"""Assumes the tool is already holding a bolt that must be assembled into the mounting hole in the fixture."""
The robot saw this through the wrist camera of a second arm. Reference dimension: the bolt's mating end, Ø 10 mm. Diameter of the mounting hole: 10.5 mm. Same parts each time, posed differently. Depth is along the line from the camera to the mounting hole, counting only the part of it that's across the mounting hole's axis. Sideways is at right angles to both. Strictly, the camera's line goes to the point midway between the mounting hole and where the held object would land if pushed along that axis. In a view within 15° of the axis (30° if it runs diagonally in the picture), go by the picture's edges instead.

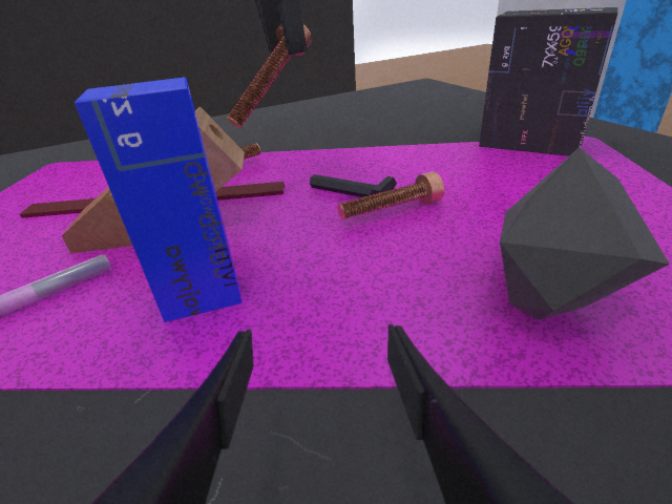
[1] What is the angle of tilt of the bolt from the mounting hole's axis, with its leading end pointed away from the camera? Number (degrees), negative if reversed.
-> -25

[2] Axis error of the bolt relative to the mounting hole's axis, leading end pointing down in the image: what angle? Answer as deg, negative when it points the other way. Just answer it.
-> 12

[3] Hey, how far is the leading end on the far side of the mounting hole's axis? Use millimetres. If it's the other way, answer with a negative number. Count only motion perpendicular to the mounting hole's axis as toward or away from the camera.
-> 0.9

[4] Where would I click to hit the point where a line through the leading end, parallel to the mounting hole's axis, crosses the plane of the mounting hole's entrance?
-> (220, 135)

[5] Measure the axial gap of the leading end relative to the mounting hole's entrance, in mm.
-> 10.6

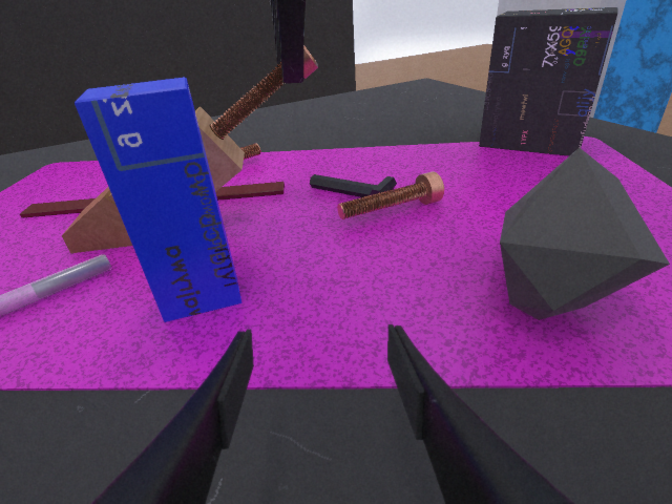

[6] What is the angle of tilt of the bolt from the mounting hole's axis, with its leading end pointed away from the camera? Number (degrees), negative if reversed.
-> 0

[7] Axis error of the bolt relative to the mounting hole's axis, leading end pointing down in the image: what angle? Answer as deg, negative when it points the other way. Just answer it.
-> 0

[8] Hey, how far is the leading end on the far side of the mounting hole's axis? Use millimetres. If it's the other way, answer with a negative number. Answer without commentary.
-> 0.0

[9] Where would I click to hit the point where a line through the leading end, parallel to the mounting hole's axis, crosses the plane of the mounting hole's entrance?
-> (216, 132)

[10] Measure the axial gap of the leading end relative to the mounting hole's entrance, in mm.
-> 0.2

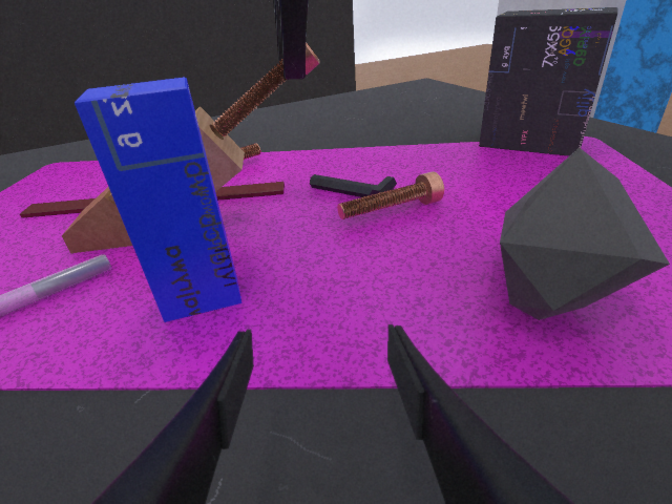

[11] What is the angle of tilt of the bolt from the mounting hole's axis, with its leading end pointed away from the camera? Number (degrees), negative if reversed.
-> 0

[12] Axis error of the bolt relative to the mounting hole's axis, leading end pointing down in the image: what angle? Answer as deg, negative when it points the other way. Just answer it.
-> 1

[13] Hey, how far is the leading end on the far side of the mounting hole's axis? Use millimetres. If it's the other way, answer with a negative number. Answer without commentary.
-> 0.0

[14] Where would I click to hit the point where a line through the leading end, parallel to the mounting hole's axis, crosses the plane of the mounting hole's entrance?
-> (216, 132)

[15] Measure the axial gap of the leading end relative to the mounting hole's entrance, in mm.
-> 1.9

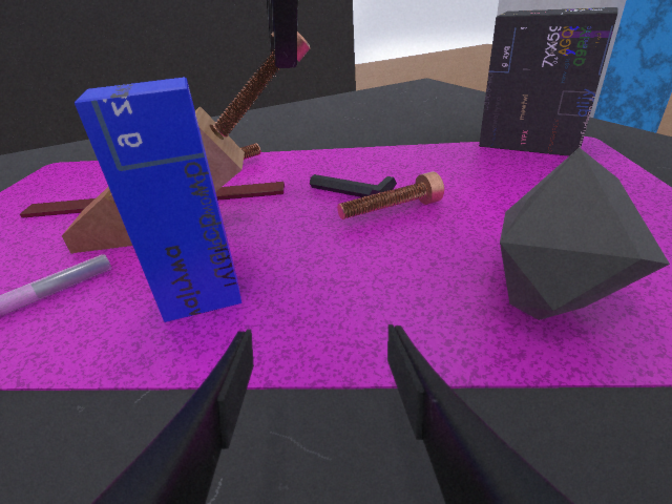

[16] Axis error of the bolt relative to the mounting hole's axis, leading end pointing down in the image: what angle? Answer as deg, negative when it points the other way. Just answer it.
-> 9

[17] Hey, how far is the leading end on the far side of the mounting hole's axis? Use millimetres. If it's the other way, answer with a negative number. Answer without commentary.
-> -1.4

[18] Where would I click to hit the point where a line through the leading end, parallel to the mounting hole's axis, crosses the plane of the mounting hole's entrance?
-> (217, 133)

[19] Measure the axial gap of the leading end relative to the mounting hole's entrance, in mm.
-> 2.0

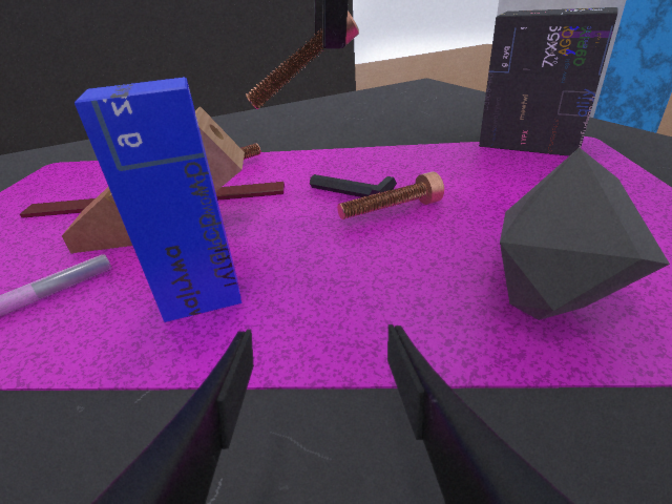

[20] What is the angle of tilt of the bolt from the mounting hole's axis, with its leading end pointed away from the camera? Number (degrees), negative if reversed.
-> 0

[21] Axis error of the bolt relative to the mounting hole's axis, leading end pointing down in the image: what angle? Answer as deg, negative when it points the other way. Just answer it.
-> 0

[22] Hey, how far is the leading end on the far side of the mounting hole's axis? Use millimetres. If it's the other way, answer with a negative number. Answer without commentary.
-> -1.3

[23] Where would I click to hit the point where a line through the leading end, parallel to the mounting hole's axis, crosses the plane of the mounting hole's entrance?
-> (216, 133)

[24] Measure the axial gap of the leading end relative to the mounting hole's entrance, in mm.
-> 26.4

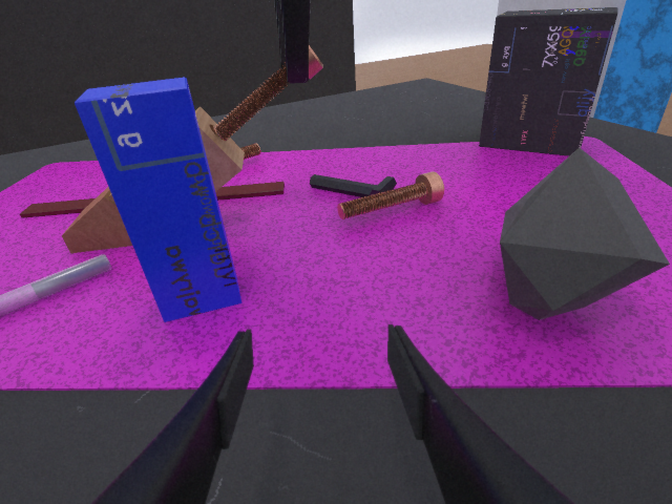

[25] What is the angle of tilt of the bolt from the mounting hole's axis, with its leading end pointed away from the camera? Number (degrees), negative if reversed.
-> -1

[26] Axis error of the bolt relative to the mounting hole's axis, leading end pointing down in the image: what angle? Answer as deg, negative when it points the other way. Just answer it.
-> 0

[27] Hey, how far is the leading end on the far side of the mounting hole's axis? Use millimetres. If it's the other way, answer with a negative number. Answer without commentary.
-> -5.2

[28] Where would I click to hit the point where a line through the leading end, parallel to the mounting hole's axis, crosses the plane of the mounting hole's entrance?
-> (217, 136)

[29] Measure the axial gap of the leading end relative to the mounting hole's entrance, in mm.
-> 2.0

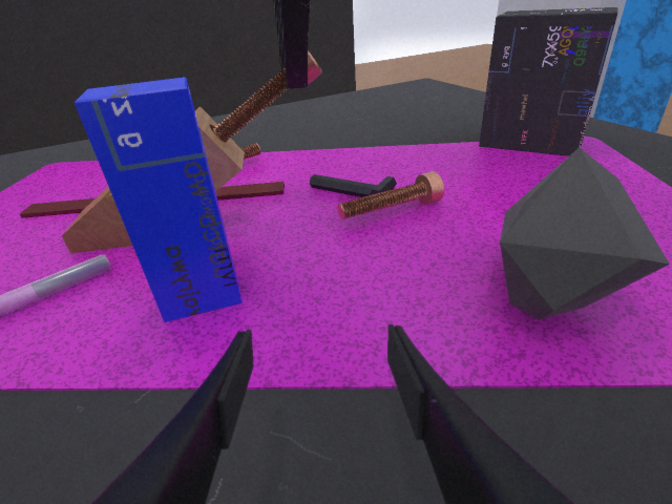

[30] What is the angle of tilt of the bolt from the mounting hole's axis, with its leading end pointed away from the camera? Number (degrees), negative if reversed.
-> -1

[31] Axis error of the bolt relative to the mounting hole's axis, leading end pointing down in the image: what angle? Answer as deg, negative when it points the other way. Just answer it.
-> -1

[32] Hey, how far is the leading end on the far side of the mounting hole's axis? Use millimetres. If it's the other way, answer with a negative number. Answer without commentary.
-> -1.9

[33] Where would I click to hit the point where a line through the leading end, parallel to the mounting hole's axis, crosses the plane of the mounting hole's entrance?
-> (218, 136)

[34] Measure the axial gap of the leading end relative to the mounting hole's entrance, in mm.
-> 0.2
